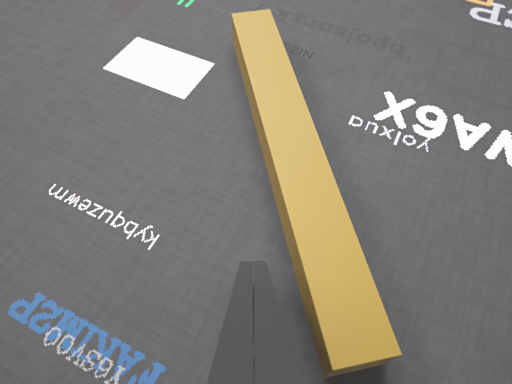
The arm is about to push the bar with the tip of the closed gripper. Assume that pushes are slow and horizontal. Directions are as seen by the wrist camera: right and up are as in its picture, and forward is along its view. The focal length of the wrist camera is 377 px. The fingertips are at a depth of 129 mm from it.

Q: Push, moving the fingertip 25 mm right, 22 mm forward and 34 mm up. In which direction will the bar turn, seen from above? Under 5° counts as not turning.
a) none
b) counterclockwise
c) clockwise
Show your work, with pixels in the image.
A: The push goes from (253, 272) to (317, 174).
In the image, it goes mostly up.
The center of mass is at (289, 147). Projected to the push's height, it's at (289, 152).
The push's line passes right of the center of mass.
Pushing up, right of the center of mass, turns it counterclockwise.
Answer: b
